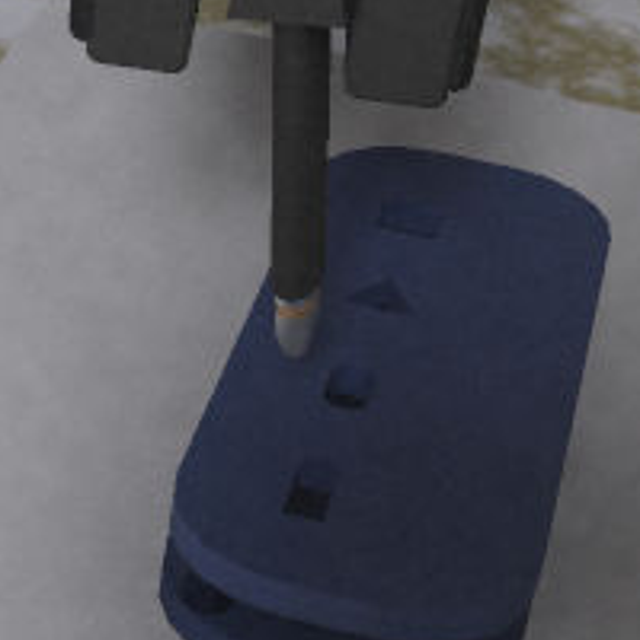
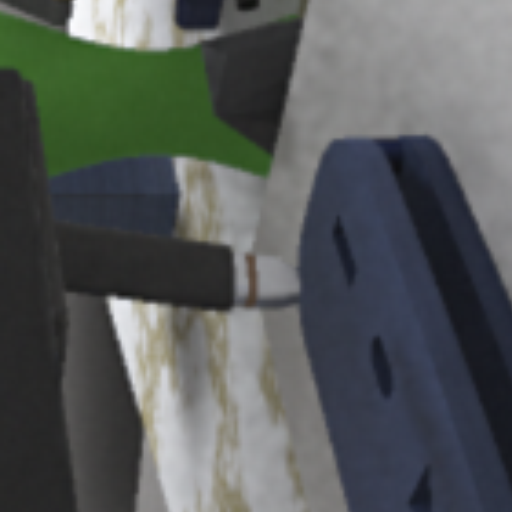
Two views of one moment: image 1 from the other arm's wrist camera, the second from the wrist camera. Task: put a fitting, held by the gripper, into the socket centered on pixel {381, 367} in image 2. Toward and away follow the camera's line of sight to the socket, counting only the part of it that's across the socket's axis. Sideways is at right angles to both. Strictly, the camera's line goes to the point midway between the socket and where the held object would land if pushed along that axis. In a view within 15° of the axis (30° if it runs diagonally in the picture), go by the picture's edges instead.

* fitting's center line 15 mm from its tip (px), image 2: [166, 270]
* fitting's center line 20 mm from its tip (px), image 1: [300, 157]
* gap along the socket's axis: 9.1 mm

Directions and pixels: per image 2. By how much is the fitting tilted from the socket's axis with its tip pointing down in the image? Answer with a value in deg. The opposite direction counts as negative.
+9
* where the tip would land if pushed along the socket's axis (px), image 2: [372, 281]
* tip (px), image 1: [297, 341]

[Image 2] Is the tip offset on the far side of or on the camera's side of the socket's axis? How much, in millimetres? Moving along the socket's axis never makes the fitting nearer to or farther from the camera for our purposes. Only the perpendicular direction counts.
2.0 mm to the far side

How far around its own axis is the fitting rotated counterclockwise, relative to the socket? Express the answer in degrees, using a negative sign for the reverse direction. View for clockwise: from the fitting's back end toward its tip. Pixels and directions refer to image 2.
0

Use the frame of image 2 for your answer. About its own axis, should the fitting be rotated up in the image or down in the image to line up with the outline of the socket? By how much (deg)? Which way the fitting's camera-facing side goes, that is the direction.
0 degrees
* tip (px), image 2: [295, 286]
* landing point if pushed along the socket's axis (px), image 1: [282, 422]
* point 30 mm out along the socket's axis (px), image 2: [115, 382]
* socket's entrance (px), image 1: [349, 387]
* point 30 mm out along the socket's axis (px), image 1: [403, 111]

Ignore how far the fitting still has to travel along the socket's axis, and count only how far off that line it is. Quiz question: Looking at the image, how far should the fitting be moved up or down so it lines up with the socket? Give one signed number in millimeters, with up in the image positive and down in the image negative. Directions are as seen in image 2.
-10.0 mm

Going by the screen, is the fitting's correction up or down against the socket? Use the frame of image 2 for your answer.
The correction is down on the screen.

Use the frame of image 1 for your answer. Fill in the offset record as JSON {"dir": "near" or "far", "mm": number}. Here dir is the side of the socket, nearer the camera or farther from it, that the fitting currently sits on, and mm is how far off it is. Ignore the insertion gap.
{"dir": "near", "mm": 8.5}

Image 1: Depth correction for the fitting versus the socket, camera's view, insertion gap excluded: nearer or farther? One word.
farther
